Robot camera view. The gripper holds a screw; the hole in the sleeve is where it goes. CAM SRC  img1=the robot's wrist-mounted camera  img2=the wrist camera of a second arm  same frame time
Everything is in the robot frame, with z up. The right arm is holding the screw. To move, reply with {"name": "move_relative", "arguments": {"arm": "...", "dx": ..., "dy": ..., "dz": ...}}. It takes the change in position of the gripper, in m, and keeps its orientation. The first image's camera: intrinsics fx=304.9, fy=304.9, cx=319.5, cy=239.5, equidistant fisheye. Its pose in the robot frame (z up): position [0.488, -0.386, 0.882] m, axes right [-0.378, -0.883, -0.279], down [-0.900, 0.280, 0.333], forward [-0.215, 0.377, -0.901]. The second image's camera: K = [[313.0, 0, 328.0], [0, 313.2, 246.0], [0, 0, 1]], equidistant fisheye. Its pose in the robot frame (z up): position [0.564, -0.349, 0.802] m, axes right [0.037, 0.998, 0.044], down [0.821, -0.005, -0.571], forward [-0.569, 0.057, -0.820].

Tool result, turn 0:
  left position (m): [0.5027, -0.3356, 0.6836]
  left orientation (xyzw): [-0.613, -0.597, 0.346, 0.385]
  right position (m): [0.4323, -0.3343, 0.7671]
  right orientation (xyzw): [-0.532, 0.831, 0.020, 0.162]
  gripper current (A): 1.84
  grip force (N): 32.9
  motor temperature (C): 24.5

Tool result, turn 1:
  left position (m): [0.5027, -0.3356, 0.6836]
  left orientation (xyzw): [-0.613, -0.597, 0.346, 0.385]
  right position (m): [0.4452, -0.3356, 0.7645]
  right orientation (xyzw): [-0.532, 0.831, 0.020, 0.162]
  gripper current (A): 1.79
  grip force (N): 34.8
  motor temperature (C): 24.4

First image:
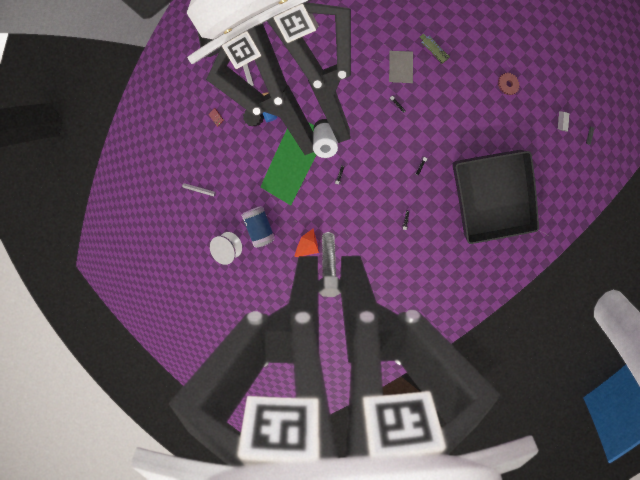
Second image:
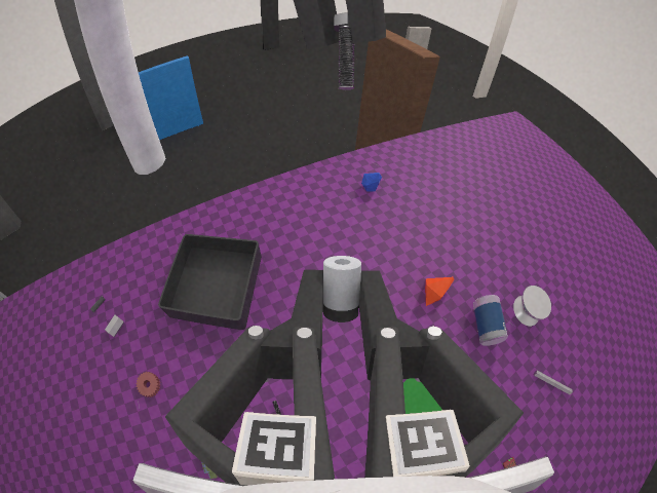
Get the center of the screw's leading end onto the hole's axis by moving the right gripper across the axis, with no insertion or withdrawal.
{"name": "move_relative", "arguments": {"arm": "right", "dx": 0.0000, "dy": 0.0000, "dz": 0.0000}}

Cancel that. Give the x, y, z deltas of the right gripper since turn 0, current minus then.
[0.0129, -0.0013, -0.0026]
